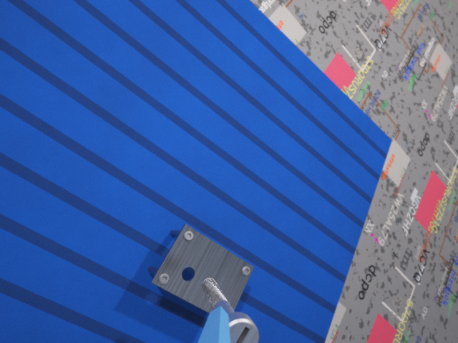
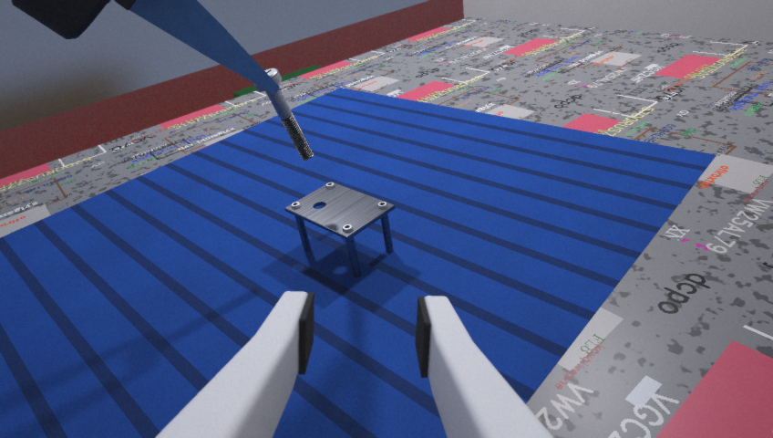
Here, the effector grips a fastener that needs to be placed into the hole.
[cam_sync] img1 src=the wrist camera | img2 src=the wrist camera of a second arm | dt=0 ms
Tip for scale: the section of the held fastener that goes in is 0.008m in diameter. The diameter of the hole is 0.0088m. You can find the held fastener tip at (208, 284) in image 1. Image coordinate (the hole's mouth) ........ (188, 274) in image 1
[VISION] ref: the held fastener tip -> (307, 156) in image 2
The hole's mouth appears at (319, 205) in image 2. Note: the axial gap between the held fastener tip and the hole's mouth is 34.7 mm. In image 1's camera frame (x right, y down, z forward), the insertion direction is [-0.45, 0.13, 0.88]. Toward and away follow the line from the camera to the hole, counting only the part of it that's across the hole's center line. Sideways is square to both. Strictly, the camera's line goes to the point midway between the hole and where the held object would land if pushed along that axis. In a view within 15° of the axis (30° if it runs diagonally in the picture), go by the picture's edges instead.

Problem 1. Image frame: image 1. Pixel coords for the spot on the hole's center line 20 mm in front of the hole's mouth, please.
(199, 280)
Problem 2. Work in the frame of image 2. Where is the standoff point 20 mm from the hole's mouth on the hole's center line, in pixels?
(313, 178)
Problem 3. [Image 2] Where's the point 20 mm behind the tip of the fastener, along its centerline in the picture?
(293, 129)
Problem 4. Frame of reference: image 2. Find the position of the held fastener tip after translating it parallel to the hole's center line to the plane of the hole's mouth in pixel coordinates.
(319, 205)
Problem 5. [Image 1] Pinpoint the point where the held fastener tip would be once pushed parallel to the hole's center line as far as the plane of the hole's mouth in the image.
(188, 273)
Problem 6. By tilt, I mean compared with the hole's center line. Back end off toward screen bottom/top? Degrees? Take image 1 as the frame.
Toward screen bottom, 12°
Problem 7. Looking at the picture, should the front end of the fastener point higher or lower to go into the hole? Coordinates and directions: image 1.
lower
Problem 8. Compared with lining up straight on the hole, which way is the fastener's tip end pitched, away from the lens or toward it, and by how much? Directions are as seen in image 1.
Away from the lens, 5°
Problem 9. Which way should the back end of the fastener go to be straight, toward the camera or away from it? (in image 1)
Away from the camera, by 5°.
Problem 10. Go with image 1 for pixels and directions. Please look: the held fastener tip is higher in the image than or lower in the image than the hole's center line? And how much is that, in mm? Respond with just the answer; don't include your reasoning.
0 mm
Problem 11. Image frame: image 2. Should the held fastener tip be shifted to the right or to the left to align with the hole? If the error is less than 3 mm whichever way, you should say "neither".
neither
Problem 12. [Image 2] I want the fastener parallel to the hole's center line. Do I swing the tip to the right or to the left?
left
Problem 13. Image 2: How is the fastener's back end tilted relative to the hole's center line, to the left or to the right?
left
